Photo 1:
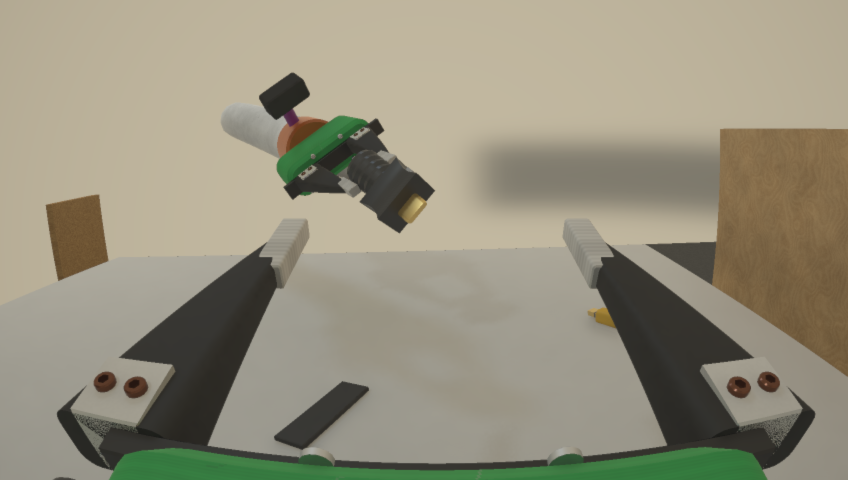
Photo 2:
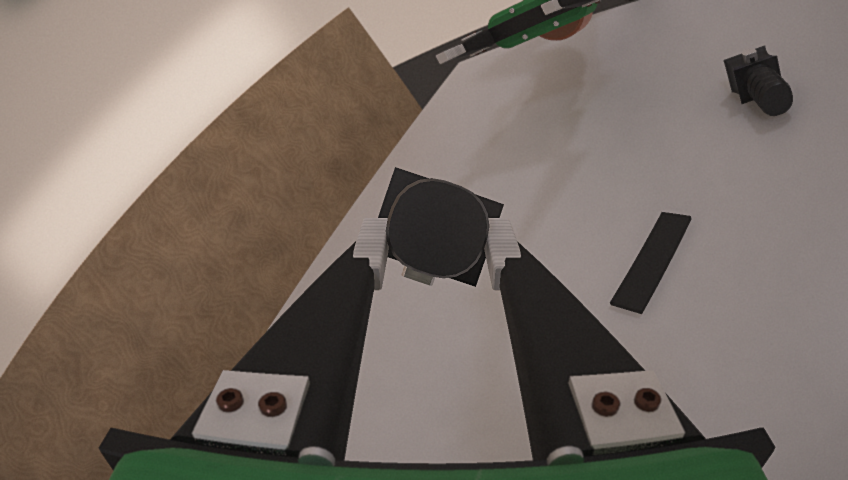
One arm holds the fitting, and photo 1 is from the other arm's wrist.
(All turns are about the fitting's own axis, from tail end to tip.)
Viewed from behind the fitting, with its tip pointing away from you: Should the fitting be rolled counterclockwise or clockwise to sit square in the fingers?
counterclockwise
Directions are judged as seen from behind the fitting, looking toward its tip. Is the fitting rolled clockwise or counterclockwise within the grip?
clockwise
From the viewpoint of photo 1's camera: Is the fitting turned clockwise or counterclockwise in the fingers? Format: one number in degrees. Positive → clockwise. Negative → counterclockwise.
-19
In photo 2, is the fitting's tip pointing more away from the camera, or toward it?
away
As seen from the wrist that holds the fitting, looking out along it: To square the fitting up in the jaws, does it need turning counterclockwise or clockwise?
counterclockwise
